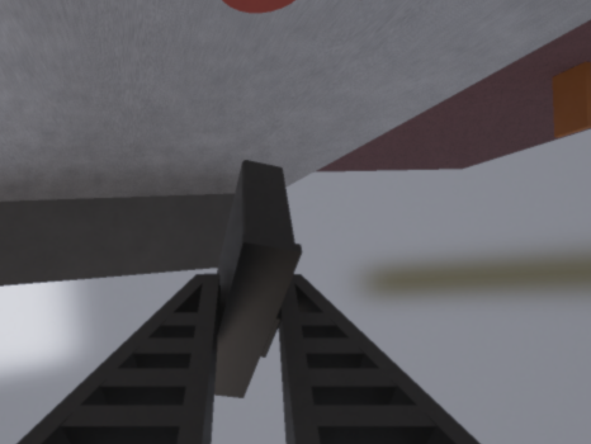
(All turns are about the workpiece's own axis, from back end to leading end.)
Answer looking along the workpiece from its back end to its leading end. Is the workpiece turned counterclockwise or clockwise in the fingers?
Clockwise
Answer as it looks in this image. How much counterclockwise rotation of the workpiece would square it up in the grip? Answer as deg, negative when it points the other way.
13
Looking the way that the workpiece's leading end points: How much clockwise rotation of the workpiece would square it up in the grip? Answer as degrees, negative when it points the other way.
-13
